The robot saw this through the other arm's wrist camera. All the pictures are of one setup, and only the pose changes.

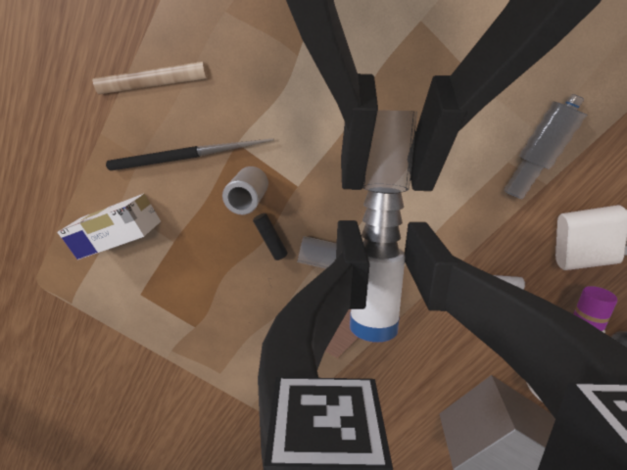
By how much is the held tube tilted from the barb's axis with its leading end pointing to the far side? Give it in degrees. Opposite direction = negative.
0

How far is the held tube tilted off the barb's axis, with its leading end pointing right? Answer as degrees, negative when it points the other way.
0

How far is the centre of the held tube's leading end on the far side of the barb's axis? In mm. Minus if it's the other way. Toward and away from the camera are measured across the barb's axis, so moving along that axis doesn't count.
0
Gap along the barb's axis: 1 mm

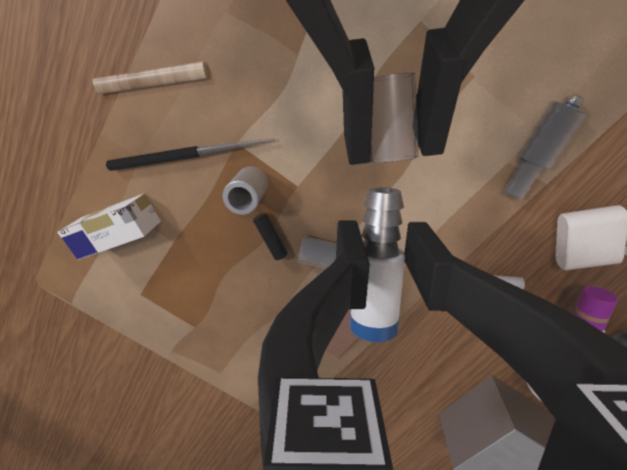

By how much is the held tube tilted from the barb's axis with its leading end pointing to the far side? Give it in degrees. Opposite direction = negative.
-1

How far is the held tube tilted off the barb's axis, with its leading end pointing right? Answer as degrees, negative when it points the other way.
8

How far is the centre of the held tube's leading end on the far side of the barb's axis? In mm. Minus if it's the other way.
-1
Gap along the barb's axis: 12 mm

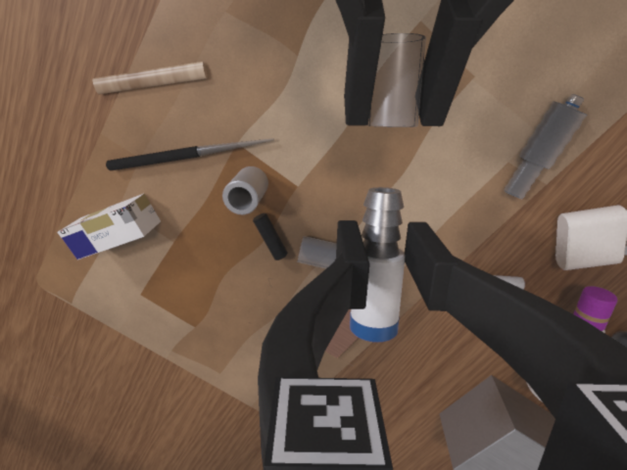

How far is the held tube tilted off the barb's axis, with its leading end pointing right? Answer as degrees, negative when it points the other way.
1

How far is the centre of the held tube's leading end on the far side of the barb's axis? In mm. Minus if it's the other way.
-2
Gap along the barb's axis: 24 mm
